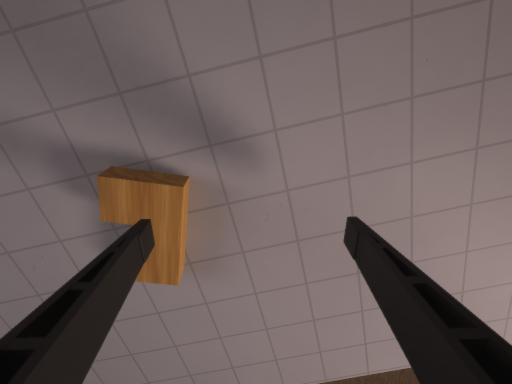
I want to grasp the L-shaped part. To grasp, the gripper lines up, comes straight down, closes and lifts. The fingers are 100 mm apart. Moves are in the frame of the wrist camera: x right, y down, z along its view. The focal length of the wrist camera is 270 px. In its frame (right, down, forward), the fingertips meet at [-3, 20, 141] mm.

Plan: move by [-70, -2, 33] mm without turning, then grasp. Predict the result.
It's held firmly, and lifts cleanly.
